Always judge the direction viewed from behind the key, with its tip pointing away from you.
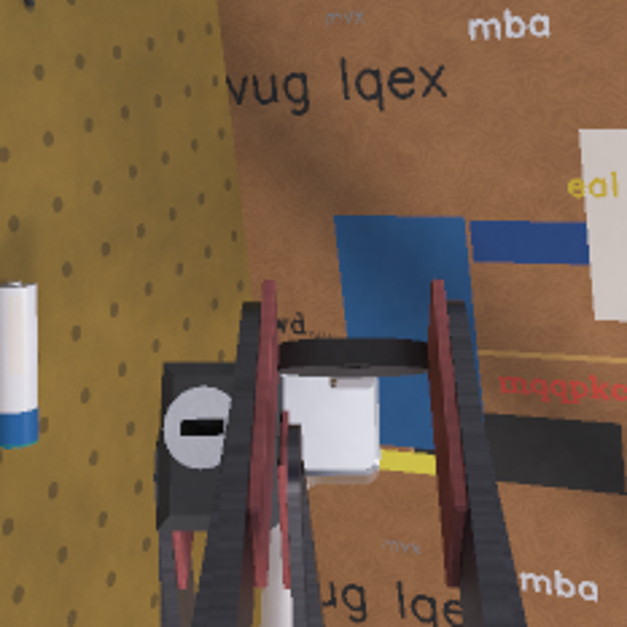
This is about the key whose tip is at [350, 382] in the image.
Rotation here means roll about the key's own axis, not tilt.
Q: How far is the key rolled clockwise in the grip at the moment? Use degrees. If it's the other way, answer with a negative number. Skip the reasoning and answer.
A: 0.0
